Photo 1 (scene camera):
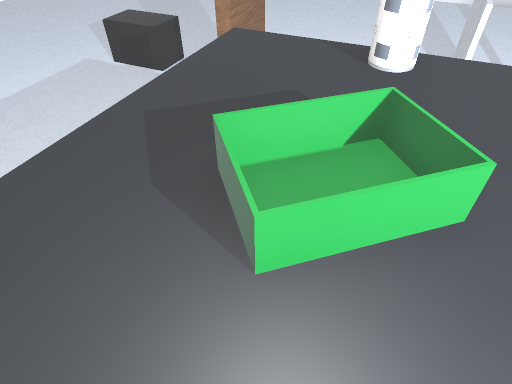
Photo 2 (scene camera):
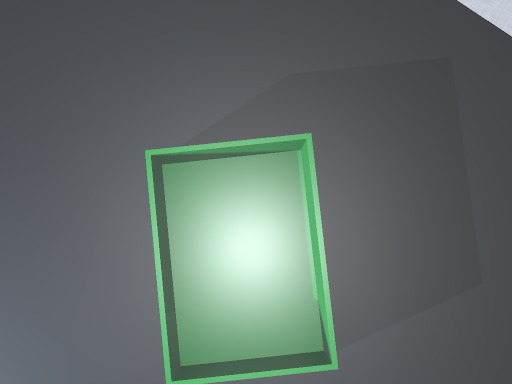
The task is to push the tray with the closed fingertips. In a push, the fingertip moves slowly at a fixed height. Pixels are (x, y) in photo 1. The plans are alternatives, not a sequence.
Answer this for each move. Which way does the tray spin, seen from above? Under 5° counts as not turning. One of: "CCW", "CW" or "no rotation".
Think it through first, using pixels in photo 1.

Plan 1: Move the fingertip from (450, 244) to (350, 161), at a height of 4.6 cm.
Center of mass: (333, 174)
Looking along the push, its line passes 0.2 cm left of the center of mass.
That leaves almost no lever to turn it.
Answer: no rotation

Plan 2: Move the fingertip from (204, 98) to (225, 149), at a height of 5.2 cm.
Center of mass: (333, 174)
Looking along the push, its line passes 8.7 cm right of the center of mass.
Pushing on the right turns it counterclockwise.
Answer: CCW

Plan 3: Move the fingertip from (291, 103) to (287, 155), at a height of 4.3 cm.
Center of mass: (333, 174)
Looking along the push, its line passes 3.9 cm right of the center of mass.
Pushing on the right turns it counterclockwise.
Answer: CCW

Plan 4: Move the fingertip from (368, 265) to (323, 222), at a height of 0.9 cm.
Center of mass: (333, 174)
Looking along the push, its line passes 3.4 cm left of the center of mass.
Pushing on the left turns it clockwise.
Answer: CW

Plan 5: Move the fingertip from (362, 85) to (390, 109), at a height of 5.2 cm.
Center of mass: (333, 174)
Looking along the push, its line passes 6.7 cm left of the center of mass.
Pushing on the left turns it clockwise.
Answer: CW

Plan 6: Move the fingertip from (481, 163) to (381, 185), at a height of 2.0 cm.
Center of mass: (333, 174)
Looking along the push, its line passes 2.4 cm left of the center of mass.
Pushing on the left turns it clockwise.
Answer: CW

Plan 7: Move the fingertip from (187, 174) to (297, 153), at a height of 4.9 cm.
Center of mass: (333, 174)
The line of the push goes through the center of mass.
That leaves almost no lever to turn it.
Answer: no rotation

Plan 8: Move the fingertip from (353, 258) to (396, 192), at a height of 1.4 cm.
Center of mass: (333, 174)
Looking along the push, its line passes 4.9 cm right of the center of mass.
Pushing on the right turns it counterclockwise.
Answer: CCW
